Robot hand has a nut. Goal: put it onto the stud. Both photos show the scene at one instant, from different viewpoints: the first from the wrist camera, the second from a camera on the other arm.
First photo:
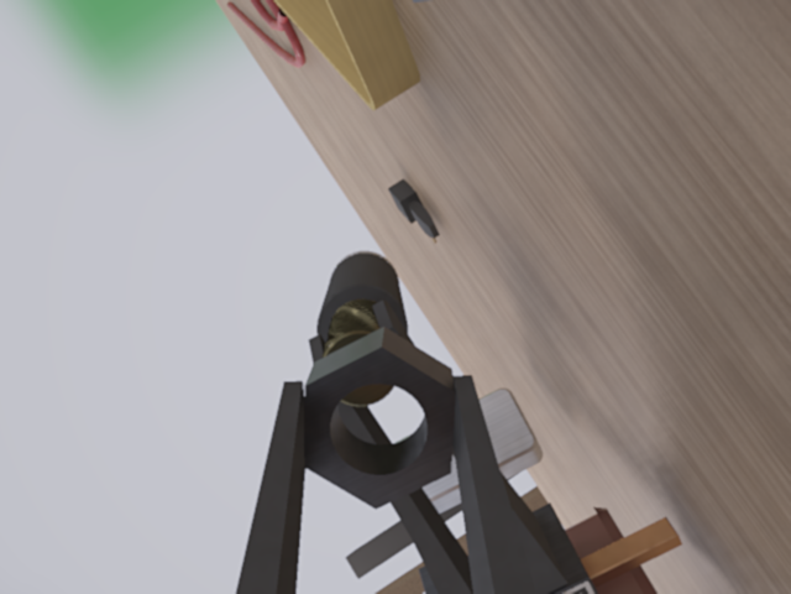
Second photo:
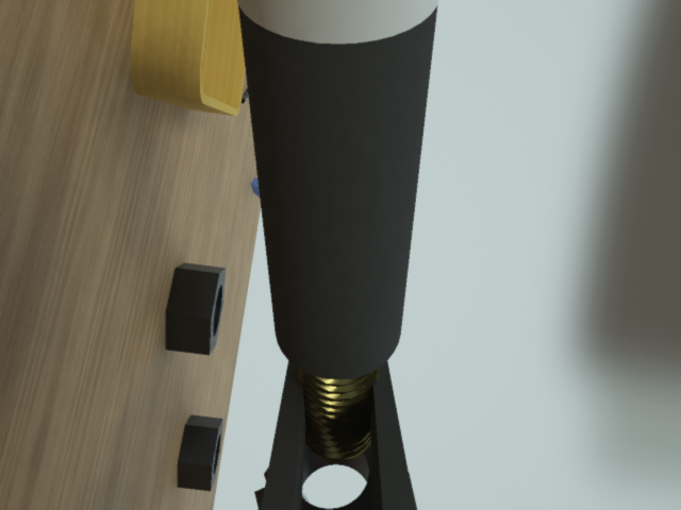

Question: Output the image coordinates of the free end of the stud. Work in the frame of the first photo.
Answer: [360, 369]
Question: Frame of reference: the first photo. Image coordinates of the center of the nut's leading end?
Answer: [381, 403]
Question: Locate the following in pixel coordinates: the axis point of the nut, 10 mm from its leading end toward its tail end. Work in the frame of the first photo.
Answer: [379, 418]
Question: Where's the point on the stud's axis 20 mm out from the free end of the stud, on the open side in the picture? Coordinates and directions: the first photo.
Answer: [359, 392]
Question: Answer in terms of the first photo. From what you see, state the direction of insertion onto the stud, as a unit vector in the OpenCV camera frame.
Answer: [-0.03, -0.17, 0.98]
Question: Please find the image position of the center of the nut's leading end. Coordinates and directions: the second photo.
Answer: [330, 471]
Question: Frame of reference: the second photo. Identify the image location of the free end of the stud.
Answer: [338, 429]
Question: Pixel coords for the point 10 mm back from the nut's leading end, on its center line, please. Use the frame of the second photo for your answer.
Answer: [333, 487]
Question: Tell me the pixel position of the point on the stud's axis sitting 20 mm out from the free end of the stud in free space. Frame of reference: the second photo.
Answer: [338, 462]
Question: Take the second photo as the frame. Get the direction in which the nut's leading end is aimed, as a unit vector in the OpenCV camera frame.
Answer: [-0.07, -0.68, -0.73]
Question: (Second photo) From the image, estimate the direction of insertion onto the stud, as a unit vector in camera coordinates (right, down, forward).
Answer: [0.00, -0.67, -0.74]
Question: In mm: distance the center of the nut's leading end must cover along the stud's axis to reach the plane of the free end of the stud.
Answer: 11 mm
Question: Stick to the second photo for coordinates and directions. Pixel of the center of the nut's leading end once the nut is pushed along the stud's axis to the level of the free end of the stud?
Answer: [330, 453]
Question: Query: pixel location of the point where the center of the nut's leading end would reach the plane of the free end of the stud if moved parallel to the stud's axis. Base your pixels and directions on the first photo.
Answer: [381, 390]
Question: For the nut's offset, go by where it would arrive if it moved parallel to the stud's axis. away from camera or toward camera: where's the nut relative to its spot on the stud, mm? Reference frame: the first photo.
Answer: away from camera, 5 mm
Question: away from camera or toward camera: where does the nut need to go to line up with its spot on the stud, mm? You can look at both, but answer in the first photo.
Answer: toward camera, 5 mm
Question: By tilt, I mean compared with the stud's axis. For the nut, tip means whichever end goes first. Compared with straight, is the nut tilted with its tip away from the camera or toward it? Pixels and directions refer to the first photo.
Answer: It's tilted with its tip toward the camera.
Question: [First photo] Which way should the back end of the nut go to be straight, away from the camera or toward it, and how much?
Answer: Toward the camera, 3 degrees.
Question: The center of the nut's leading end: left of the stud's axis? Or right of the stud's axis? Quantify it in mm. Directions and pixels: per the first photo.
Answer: 5 mm right
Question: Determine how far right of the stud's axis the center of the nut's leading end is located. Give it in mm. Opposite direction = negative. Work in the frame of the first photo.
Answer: 5
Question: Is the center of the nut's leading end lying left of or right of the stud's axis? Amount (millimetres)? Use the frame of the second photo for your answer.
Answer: 2 mm left
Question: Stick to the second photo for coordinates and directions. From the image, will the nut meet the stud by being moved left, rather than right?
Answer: No
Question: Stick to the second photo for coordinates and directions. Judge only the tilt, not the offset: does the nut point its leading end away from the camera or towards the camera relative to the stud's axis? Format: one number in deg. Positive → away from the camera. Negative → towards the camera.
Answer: 1
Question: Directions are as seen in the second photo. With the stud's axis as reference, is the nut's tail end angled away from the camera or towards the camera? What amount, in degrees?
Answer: 1° towards
